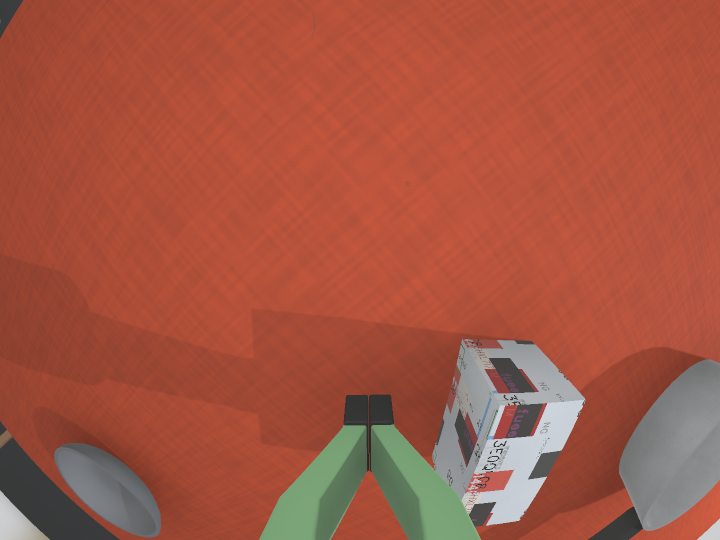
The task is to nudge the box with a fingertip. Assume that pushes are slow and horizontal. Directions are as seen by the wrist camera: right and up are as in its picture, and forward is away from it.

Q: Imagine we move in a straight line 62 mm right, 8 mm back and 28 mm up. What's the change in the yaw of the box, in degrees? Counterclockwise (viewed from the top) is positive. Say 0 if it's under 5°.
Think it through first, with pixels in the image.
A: The push goes from (368, 420) to (531, 351).
In the image, it goes mostly right.
The center of mass is at (495, 436). Projected to the push's height, it's at (488, 421).
The push's line passes above the center of mass.
Pushing right, above the center of mass, turns it clockwise.
Answer: -46

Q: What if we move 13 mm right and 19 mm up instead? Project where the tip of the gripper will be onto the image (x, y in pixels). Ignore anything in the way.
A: (402, 375)
